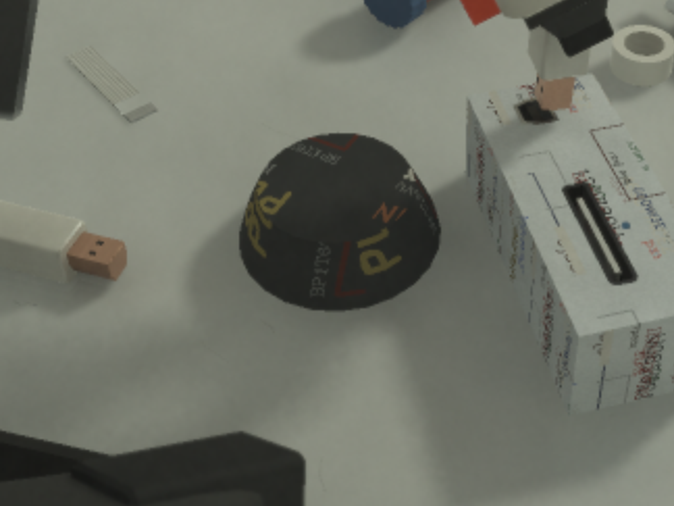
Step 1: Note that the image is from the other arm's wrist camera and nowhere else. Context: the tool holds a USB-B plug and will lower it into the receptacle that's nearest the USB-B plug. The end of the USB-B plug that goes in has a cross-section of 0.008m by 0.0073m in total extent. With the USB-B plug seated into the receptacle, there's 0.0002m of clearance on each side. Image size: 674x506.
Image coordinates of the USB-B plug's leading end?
(551, 100)
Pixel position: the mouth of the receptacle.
(534, 111)
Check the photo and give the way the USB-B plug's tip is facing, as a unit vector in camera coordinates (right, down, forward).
[-0.02, 0.75, 0.66]
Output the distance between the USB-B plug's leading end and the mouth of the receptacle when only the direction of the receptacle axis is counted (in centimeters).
0.39 cm
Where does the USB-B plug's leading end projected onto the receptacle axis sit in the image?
(535, 99)
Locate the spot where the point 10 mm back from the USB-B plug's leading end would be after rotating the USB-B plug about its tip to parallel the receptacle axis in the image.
(554, 68)
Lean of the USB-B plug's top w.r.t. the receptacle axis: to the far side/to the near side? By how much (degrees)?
Near side, 1.1°
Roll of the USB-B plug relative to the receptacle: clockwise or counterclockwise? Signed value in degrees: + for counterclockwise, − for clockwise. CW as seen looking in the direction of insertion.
-2.0
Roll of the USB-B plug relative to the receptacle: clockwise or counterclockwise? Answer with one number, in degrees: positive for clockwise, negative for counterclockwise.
2.0
